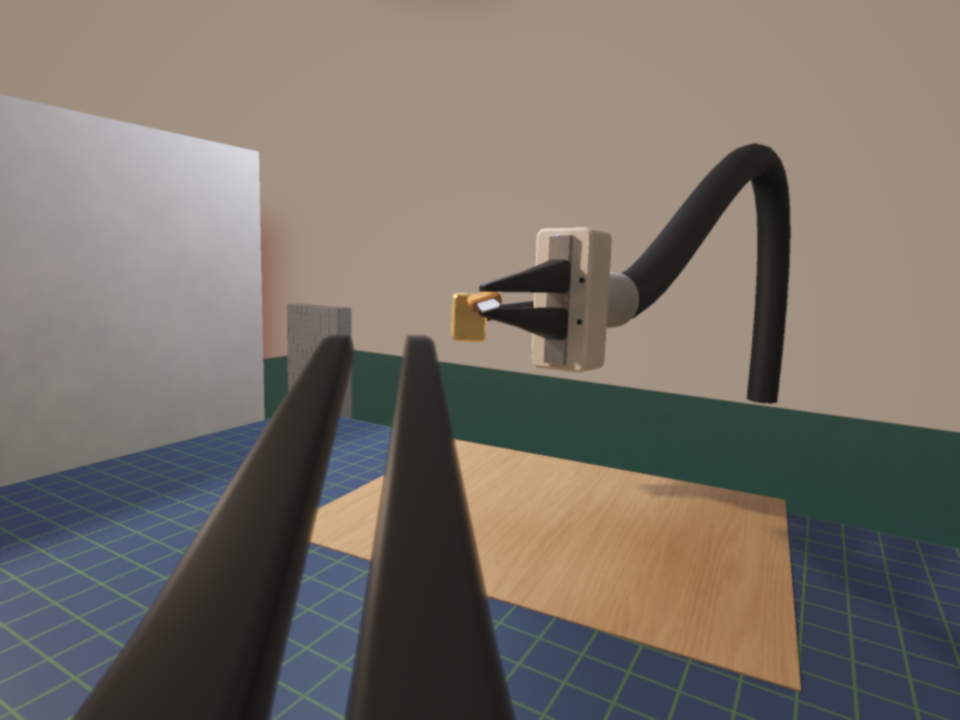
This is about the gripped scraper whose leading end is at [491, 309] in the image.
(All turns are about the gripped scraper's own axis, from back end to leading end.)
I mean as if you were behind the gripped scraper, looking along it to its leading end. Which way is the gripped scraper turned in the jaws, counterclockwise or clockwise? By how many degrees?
19 degrees clockwise
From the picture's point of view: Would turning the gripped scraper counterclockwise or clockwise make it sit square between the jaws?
Clockwise
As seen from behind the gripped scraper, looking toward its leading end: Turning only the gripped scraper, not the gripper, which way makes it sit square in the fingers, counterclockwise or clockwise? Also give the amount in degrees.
19 degrees counterclockwise
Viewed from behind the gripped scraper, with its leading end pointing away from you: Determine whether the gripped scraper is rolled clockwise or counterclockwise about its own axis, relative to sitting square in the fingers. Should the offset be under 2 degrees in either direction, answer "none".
Clockwise
